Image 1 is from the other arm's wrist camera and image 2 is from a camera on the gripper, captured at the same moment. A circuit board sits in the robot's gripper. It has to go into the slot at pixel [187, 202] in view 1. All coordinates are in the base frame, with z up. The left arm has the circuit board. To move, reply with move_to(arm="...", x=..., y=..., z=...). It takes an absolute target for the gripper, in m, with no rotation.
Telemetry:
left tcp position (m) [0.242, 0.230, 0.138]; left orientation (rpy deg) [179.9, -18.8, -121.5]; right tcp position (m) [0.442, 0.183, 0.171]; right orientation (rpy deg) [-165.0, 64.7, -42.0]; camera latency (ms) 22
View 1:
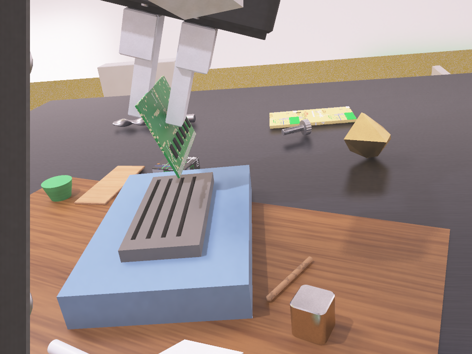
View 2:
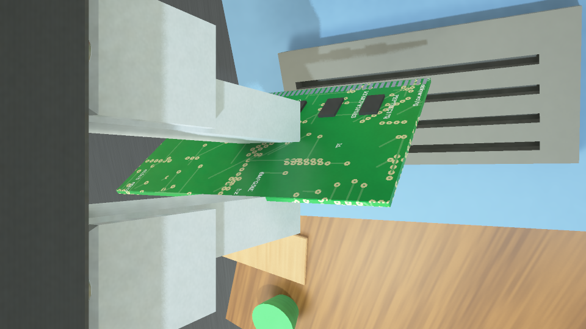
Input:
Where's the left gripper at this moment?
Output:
[0.242, 0.230, 0.138]

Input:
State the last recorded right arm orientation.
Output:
[-165.0, 64.7, -42.0]

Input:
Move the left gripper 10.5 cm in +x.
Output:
move_to(arm="left", x=0.347, y=0.230, z=0.138)
